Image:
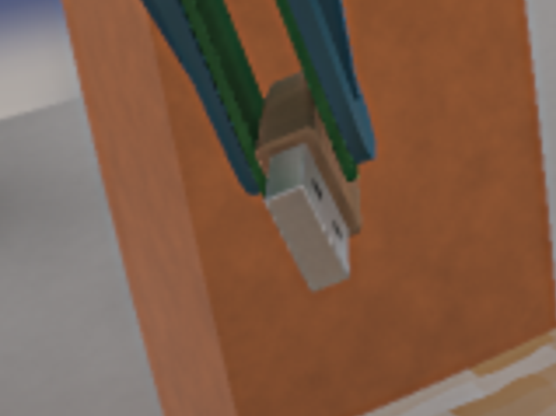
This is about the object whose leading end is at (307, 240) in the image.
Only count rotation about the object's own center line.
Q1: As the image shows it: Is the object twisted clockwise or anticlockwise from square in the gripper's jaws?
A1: Anticlockwise

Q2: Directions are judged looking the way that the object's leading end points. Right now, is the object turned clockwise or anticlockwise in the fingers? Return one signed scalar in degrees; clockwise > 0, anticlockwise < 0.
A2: 4

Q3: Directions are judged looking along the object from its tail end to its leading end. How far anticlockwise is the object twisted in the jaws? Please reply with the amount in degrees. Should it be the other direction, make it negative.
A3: -4

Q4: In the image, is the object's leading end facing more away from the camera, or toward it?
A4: Toward

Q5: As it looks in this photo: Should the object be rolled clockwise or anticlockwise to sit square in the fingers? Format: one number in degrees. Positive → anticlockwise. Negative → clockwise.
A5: -4
